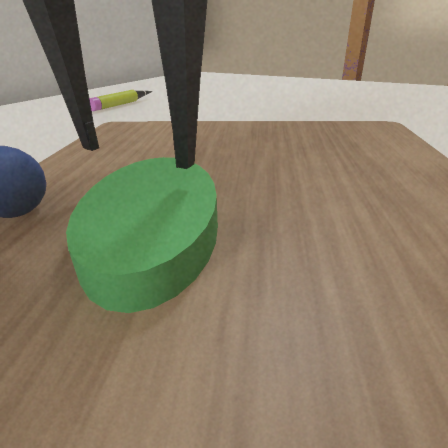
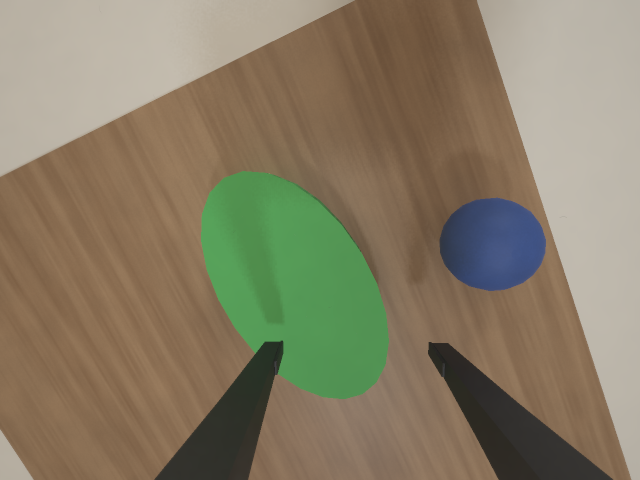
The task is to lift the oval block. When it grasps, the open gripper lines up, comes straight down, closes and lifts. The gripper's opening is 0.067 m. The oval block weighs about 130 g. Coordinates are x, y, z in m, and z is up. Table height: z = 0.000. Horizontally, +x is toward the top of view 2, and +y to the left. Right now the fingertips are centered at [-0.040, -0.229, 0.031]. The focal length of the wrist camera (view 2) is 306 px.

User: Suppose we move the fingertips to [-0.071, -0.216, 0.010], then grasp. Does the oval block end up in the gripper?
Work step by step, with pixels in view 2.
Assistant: Open fingertips: [267, 378] and [389, 380]
Their height above the table: 0.010 m
Way in: clear.
The fingers overlap it by 0.010 m from their tips.
They only catch its edge, so the first finger pushes it aside.
Answer: No

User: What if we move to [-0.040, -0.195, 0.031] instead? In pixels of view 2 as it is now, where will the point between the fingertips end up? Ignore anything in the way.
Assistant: [282, 346]

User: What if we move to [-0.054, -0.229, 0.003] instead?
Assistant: [350, 344]

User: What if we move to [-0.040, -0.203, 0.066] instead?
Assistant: [291, 395]

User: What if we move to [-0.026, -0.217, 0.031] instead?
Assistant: [330, 318]

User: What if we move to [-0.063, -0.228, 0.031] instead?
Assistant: [353, 391]
